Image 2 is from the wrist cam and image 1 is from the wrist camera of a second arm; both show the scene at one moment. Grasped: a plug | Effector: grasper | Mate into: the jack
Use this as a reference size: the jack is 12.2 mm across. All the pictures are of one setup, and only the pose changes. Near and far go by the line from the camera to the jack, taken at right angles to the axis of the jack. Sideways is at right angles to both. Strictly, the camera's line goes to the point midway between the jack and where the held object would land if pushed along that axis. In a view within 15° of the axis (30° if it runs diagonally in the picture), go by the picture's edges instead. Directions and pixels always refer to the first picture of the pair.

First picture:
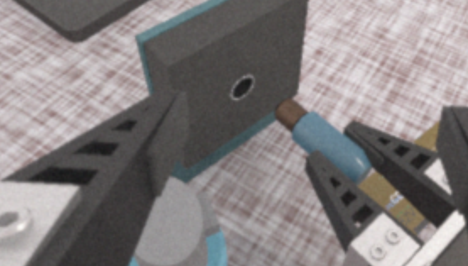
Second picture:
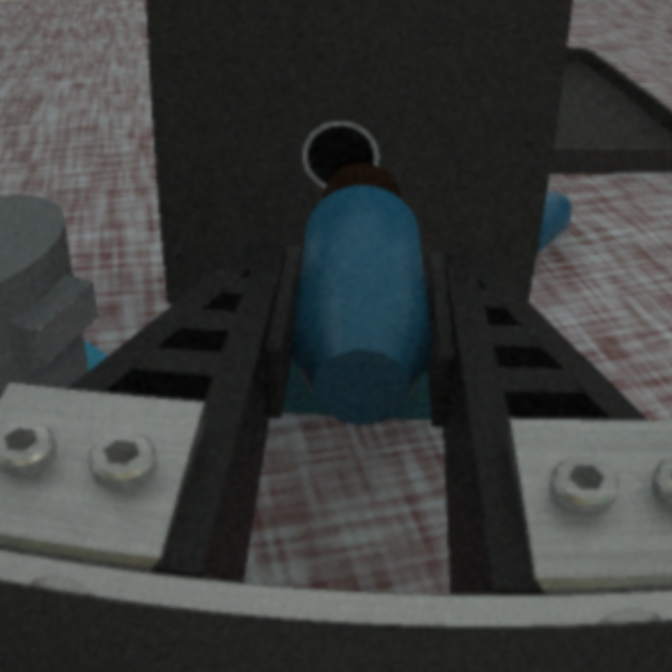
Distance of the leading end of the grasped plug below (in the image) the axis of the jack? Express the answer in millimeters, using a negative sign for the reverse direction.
-5.4
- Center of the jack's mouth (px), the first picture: [242, 87]
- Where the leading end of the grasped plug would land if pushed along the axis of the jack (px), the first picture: [250, 78]
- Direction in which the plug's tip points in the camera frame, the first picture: [-0.71, -0.56, 0.43]

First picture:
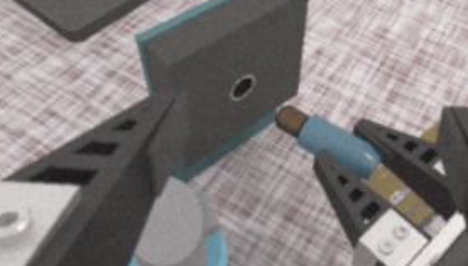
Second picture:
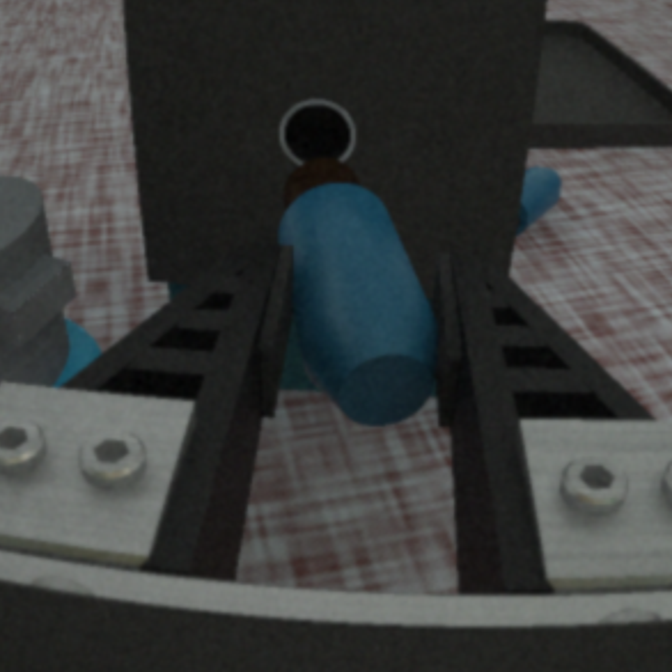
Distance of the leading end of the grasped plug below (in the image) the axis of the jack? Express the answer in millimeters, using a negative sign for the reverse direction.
-2.6
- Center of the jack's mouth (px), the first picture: [242, 87]
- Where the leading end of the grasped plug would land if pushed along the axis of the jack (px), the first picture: [246, 83]
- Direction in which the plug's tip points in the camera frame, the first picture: [-0.83, -0.46, 0.32]

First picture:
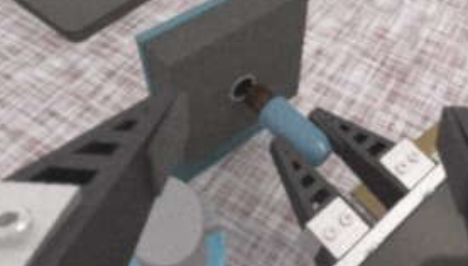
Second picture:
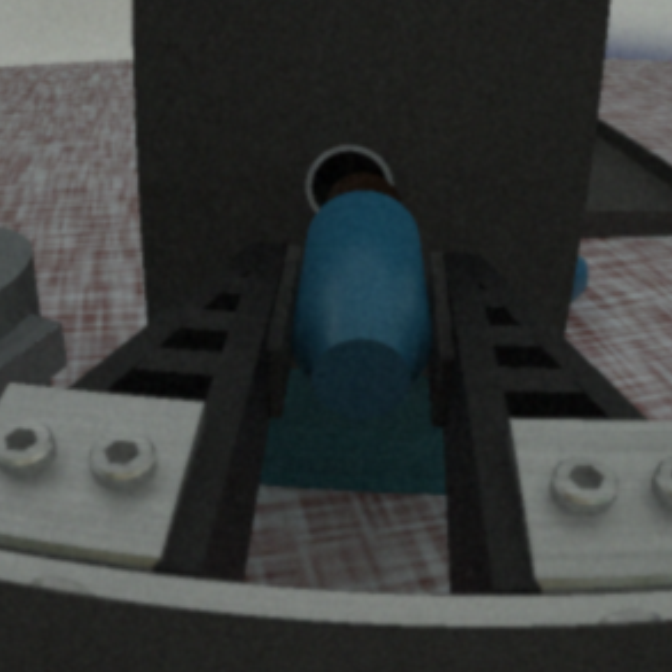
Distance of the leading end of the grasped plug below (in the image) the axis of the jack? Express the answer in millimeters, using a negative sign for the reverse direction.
-1.3
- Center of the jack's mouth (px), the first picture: [242, 87]
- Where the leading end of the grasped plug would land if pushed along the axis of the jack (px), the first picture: [246, 87]
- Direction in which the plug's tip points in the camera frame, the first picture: [-0.70, -0.60, 0.40]

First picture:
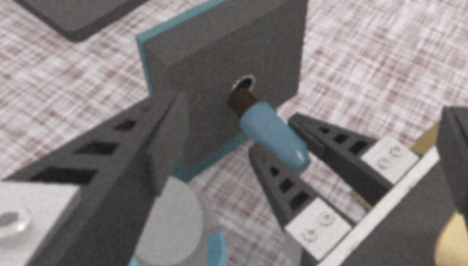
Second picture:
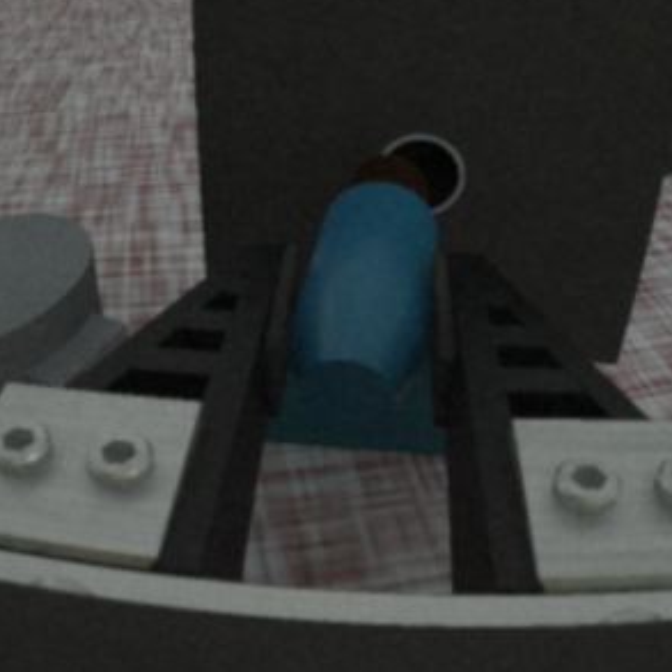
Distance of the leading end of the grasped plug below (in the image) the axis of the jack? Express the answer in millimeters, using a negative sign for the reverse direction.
4.6
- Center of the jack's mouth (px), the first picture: [242, 87]
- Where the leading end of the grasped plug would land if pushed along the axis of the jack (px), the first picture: [235, 94]
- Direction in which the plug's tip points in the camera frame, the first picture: [-0.64, -0.63, 0.44]
